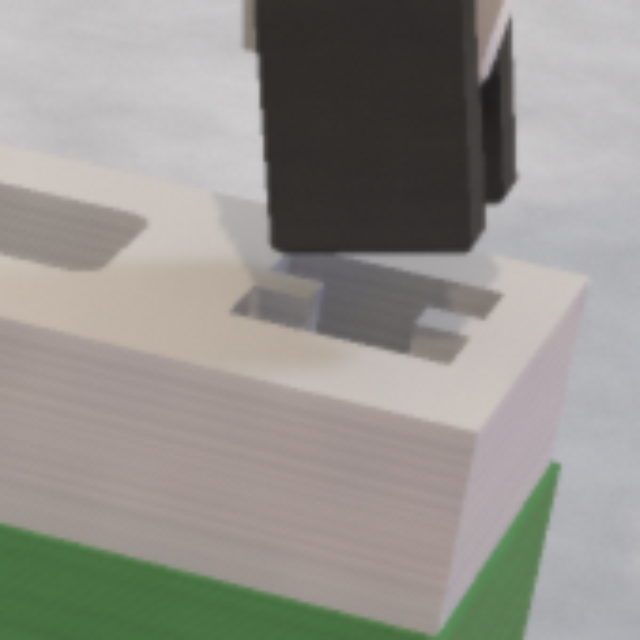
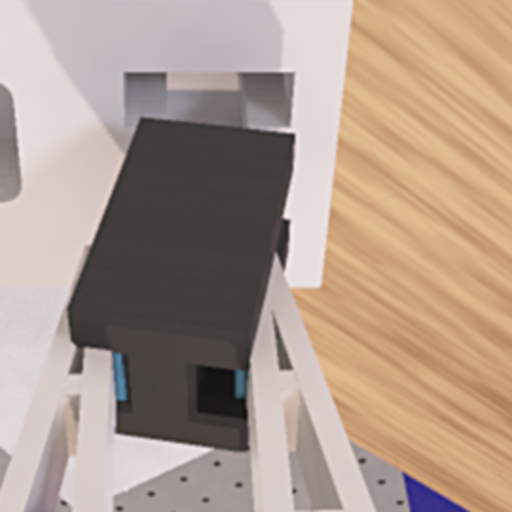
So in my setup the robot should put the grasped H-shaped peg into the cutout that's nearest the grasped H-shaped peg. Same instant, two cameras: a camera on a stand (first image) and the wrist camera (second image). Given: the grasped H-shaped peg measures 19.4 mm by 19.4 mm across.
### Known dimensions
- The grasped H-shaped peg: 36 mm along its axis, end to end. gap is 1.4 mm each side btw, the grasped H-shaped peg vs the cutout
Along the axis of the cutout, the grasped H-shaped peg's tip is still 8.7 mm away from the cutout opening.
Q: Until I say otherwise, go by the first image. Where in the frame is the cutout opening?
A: [368, 303]
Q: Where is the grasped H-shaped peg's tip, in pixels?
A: [395, 221]
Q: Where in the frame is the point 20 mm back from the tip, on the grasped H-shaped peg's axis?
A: [385, 17]
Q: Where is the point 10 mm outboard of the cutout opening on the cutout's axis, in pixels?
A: [386, 205]
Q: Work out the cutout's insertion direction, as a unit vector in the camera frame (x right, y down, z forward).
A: [-0.09, 0.85, 0.52]
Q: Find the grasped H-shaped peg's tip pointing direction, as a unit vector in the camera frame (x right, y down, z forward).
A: [0.13, 0.87, 0.48]
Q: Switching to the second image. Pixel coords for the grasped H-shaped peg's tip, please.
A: [218, 182]
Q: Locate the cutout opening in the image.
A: [207, 144]
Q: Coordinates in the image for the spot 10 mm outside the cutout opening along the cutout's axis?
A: [209, 188]
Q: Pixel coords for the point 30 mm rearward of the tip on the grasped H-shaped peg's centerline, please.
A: [170, 349]
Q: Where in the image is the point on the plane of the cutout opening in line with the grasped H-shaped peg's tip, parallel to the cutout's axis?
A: [216, 144]
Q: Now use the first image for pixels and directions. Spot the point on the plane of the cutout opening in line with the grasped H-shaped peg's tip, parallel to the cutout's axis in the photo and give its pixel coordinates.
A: [380, 305]
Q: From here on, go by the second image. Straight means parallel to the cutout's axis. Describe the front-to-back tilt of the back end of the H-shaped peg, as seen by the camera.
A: Leaning away from the camera
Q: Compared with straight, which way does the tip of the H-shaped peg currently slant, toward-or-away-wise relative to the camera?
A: Toward the camera
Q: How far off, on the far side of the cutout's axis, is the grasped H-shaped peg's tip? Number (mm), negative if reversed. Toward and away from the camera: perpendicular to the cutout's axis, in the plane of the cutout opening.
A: 0
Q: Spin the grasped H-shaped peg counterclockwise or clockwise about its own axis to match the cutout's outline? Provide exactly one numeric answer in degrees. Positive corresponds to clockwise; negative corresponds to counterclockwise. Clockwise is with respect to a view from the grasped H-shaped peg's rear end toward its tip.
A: 1.3
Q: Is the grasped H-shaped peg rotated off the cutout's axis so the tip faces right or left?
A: Right
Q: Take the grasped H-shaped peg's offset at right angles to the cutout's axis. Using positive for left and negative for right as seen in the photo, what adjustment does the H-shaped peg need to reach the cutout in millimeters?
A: +1 mm
